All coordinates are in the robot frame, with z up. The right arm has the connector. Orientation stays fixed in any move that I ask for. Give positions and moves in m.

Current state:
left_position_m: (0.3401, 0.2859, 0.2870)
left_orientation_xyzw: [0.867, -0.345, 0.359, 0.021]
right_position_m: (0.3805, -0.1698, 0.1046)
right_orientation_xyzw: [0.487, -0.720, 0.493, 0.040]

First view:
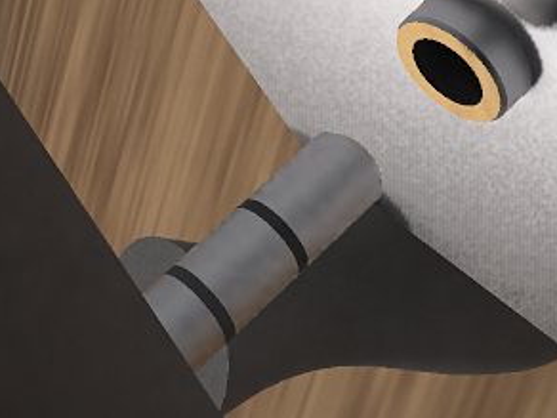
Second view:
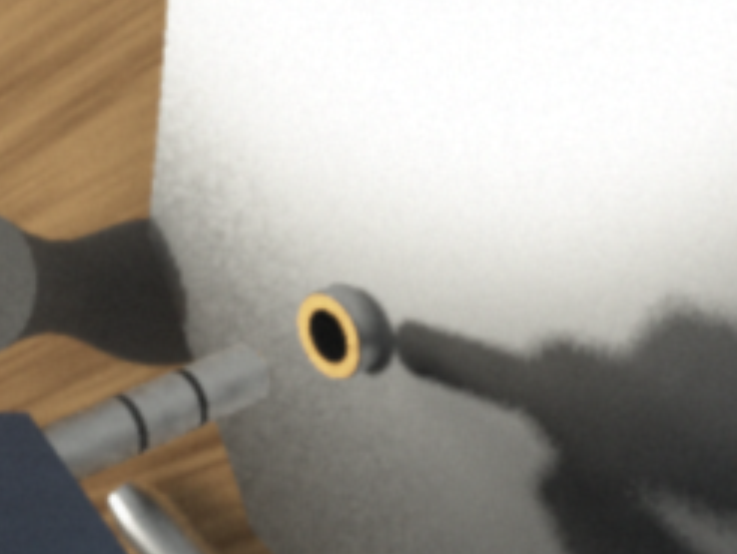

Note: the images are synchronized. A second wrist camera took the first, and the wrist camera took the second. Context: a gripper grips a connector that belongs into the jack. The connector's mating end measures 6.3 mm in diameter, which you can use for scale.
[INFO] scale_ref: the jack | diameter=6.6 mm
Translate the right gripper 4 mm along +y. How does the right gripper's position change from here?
(0.0000, 0.0040, 0.0000)
